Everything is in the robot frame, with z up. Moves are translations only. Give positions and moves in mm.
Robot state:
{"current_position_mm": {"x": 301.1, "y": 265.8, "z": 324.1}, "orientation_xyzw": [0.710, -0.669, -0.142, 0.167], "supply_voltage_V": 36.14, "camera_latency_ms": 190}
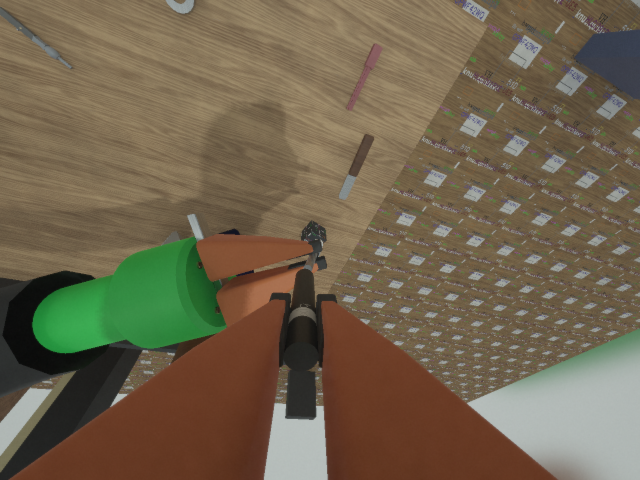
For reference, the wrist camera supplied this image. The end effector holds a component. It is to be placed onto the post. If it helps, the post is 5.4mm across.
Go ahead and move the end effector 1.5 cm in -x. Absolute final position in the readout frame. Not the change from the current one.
{"x": 286.1, "y": 265.8, "z": 324.1}
